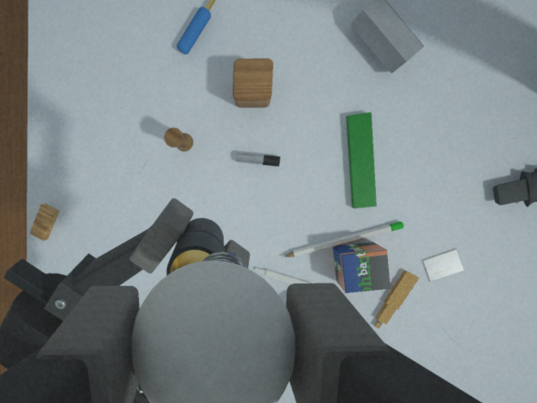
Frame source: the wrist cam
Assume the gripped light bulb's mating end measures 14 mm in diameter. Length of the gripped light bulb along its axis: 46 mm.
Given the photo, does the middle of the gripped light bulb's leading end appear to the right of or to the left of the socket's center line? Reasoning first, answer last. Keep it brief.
Leading end at [222, 274], socket at [195, 273]
Gap along the axis ≈ 5.9 mm
Pushed straight in, it lands at [222, 266]
Its miss has a component of 26.8 px right
Scale that way ≈ 3.47 px/mm
Offset = 26.8 / 3.47 = 7.7 mm
Answer: Right
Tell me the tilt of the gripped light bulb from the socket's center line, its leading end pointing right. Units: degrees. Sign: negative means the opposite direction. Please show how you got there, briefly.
Leading end at [222, 274]
30 mm back along its center line: [213, 336]
If it were straight, that would be at [223, 336]
The difference has a component of 9.5 px left
At about 5.33 px/mm, that's 9.5 / 5.33 = 1.8 mm
Its rear end leans asin(1.8 / 30) = 3° that way, so its leading end points right
Answer: 3
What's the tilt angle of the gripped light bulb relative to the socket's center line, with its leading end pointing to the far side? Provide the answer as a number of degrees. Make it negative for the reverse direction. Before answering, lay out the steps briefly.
Leading end at [222, 274]
30 mm back along its center line: [213, 336]
If it were straight, that would be at [223, 336]
The difference has a component of 0.9 px to the far side
At about 4.71 px/mm, that's 0.9 / 4.71 = 0.2 mm
Its rear end leans asin(0.2 / 30) = 0° that way
Answer: 0
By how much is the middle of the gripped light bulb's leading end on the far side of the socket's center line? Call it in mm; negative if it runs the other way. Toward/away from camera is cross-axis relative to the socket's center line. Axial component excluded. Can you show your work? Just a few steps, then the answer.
Leading end at [222, 274], socket at [195, 273]
Gap along the axis ≈ 5.9 mm
Pushed straight in, it lands at [222, 266]
Its miss has a component of 9.7 px to the near side
Scale that way ≈ 3.24 px/mm
Offset = 9.7 / 3.24 = 3.0 mm
Answer: -3.0
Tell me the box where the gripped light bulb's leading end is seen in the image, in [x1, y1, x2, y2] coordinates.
[198, 251, 247, 297]
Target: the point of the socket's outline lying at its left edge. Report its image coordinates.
[170, 271]
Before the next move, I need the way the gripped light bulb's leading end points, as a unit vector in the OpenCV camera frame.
[0.09, -0.26, 0.96]
